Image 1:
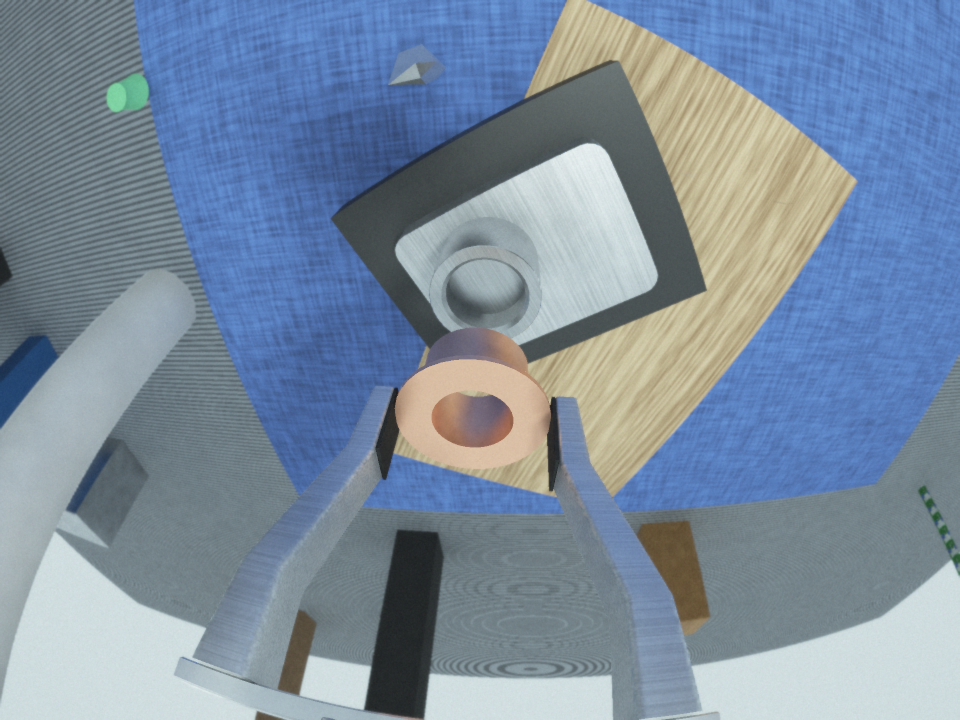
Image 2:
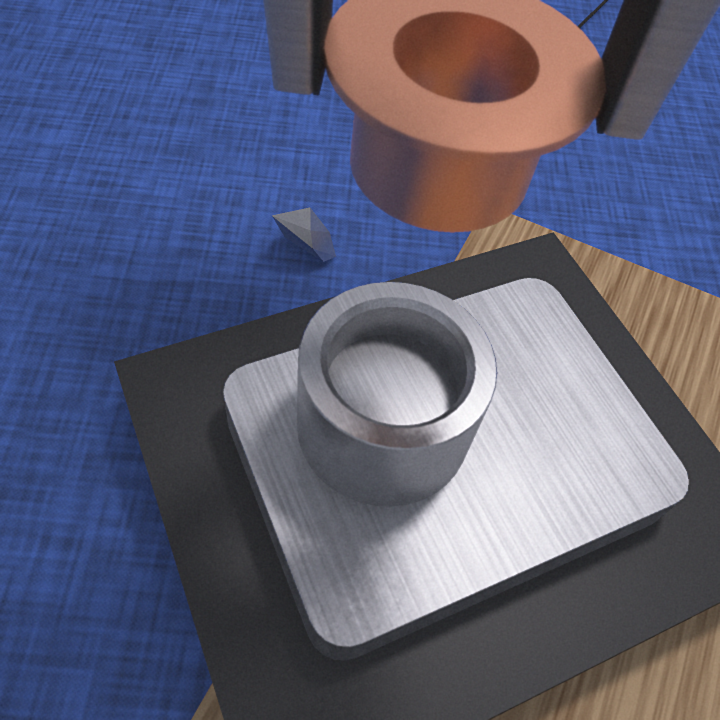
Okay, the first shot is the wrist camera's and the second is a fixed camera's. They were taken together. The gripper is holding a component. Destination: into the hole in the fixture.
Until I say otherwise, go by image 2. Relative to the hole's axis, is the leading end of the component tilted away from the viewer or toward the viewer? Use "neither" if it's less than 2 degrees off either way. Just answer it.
neither
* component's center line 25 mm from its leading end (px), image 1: (472, 419)
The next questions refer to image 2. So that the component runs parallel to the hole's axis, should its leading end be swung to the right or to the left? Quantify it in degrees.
right, 1 degree
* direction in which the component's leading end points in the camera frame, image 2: [-0.09, 0.54, 0.84]
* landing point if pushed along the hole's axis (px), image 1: (485, 285)
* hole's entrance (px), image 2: (398, 358)
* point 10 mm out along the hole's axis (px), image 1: (484, 308)
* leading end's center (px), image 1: (476, 369)
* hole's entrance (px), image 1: (485, 297)
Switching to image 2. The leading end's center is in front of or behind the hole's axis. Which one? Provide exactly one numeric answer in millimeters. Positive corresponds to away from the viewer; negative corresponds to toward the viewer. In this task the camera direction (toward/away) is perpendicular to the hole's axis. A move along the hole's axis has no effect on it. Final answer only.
7
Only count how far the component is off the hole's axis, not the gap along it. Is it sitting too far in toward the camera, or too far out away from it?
Too far out away from it
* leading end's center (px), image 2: (439, 164)
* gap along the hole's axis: 63 mm
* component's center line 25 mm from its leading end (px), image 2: (465, 58)
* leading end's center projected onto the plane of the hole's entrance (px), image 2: (400, 339)
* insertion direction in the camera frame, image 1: [0.06, -0.62, 0.78]
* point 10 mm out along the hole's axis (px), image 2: (403, 338)
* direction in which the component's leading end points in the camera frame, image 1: [0.05, -0.62, 0.78]
